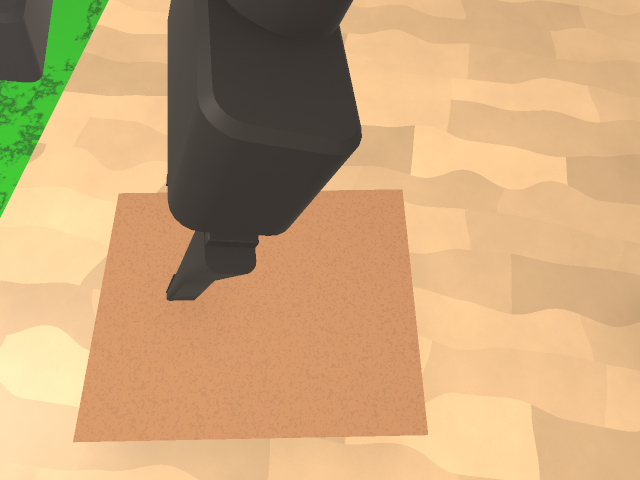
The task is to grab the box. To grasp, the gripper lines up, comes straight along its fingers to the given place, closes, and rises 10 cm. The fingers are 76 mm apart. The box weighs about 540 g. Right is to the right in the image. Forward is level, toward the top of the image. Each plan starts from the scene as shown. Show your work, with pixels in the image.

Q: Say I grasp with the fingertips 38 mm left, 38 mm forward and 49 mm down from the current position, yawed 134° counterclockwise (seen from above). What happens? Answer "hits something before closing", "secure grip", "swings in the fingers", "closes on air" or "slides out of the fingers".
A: Open fingertips: (120, 251) and (190, 184)
Their height above the table: 24 mm
Way in: clear.
The fingers overlap it by 32 mm from their tips.
They meet a corner or a slope.
That's too steep for friction to hold.
Answer: slides out of the fingers

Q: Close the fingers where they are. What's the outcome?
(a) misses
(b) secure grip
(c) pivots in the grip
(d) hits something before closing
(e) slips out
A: Open fingertips: (179, 187) and (180, 291)
Their height above the table: 73 mm
Way in: clear.
Between the pads: nothing. They close 3 mm short of it.
Answer: a
